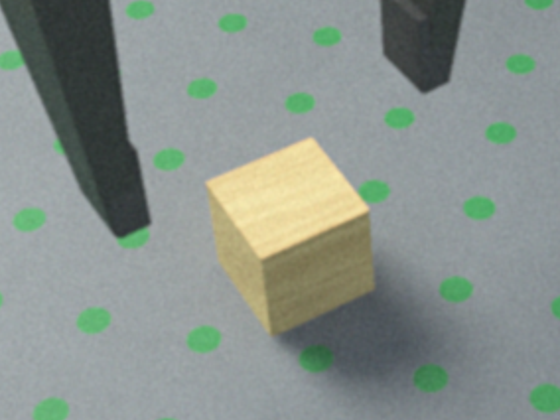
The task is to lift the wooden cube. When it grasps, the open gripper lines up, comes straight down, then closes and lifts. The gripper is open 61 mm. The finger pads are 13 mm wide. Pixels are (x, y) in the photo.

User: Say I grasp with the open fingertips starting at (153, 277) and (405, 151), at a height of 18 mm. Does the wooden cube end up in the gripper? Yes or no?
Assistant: Yes
